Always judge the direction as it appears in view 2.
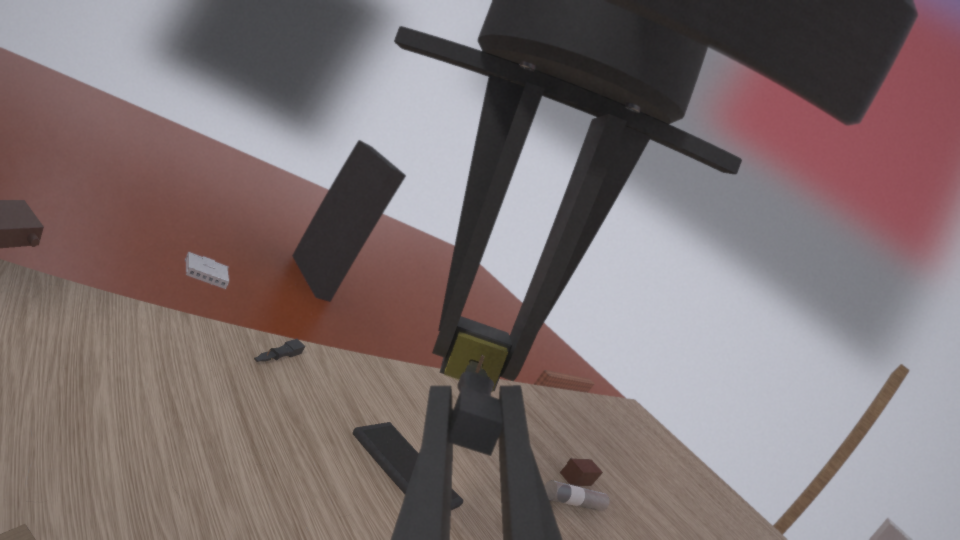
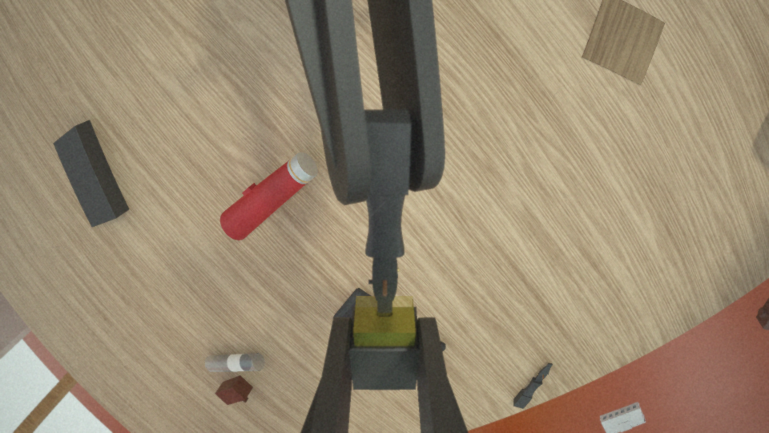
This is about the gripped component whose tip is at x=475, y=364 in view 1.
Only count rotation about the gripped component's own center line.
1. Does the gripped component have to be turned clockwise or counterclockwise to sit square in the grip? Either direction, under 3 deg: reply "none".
Counterclockwise

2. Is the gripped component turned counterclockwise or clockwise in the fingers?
Clockwise

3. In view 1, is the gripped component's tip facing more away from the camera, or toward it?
Away
